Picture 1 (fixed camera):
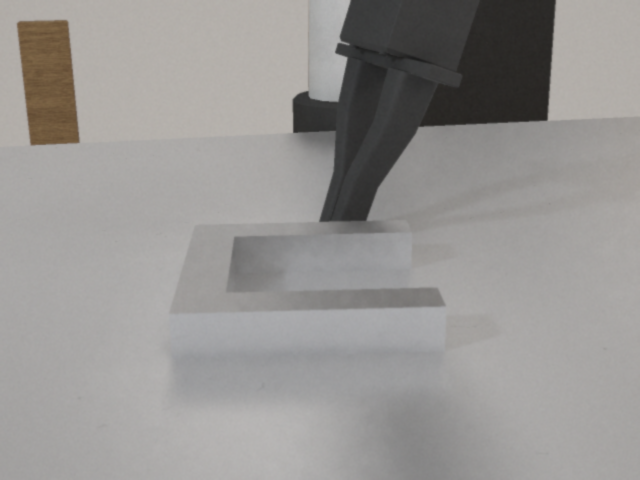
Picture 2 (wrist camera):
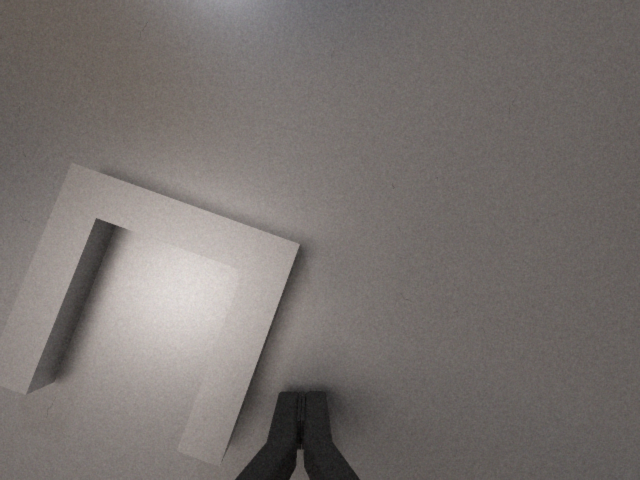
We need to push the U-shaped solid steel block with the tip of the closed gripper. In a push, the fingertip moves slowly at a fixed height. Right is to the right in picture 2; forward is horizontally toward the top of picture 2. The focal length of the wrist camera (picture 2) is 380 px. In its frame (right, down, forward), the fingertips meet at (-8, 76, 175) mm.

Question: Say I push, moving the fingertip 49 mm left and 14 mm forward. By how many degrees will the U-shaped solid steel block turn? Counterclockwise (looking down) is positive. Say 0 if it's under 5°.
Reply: -17

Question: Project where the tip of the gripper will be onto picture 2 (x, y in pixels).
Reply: (195, 375)
